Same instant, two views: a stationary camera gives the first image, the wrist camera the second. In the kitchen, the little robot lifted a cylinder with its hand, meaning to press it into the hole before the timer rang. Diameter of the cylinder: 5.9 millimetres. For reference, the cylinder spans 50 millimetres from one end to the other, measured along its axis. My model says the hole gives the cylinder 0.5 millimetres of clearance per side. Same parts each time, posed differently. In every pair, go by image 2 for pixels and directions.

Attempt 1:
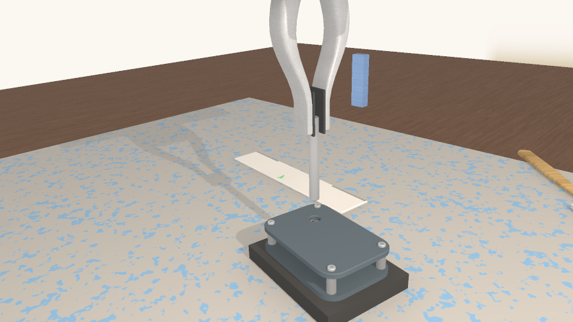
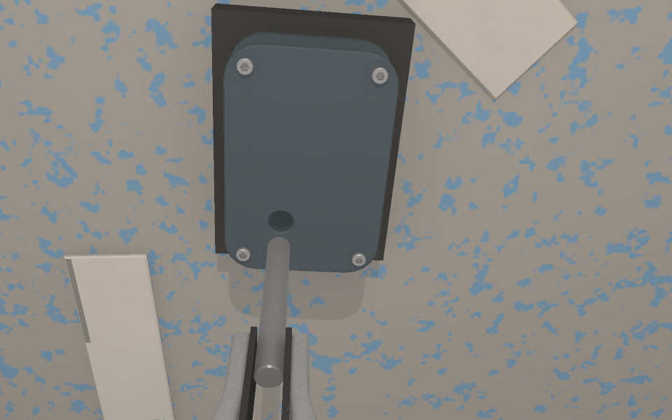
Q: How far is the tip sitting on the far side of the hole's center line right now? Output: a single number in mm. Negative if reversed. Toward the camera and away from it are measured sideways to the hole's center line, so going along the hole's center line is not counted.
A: 0
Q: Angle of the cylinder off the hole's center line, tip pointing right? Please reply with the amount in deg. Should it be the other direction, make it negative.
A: 0
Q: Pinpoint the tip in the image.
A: [279, 245]
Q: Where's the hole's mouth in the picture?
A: [280, 222]

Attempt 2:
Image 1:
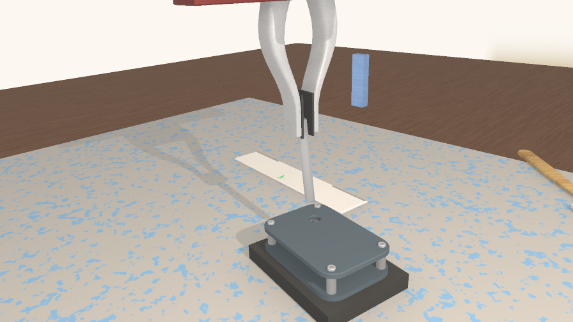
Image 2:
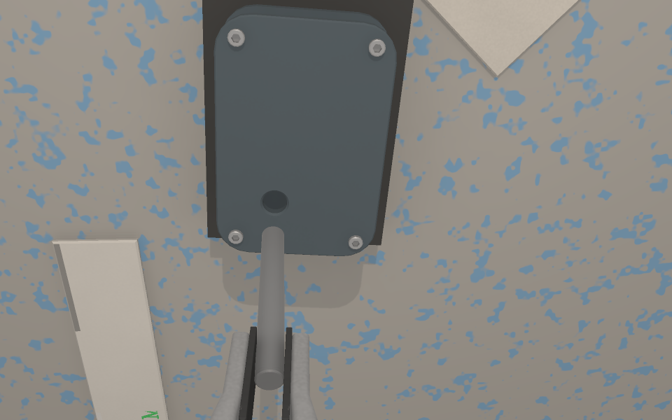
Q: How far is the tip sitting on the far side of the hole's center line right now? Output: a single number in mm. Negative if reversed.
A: 4
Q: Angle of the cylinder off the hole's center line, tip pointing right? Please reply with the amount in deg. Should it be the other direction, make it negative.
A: -2
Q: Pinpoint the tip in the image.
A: [273, 234]
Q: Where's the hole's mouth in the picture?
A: [274, 203]

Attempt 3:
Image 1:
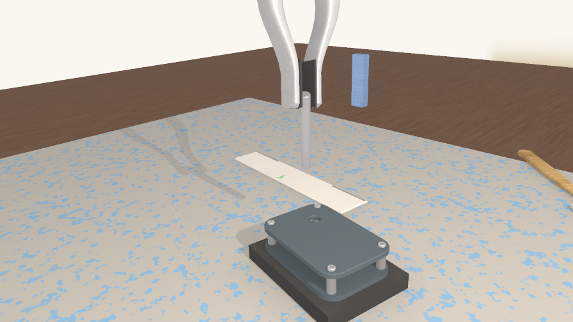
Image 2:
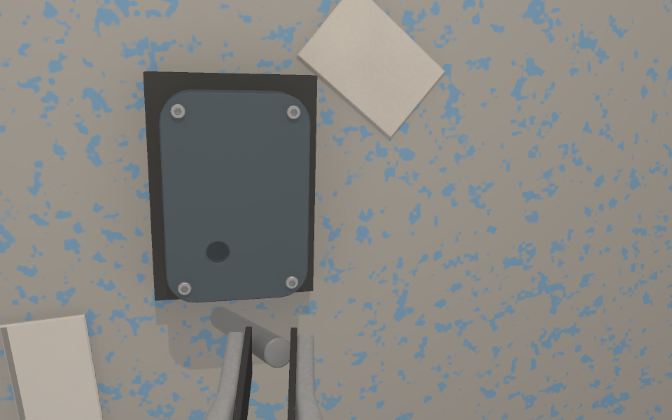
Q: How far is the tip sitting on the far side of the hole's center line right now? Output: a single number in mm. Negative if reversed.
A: 8
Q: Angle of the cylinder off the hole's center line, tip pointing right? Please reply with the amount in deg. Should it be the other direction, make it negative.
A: -12
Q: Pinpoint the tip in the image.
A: [220, 317]
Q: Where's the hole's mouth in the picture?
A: [218, 253]

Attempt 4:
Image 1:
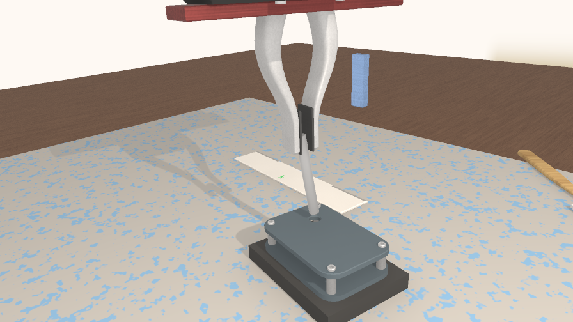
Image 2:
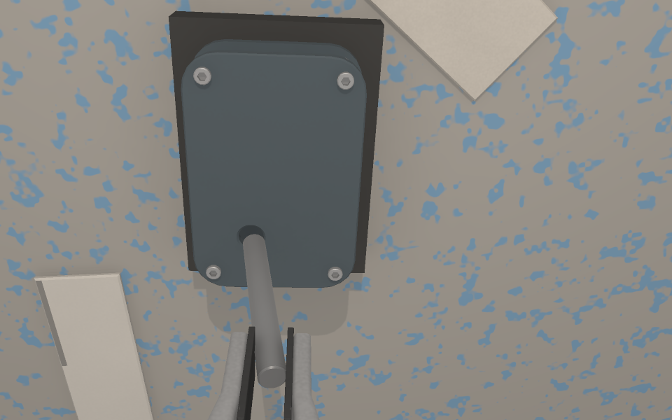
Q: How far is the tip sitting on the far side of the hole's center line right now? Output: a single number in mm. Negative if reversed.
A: -1
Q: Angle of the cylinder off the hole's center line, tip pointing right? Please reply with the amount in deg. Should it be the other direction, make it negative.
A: -9
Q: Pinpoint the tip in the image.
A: [253, 242]
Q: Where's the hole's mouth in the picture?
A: [251, 237]
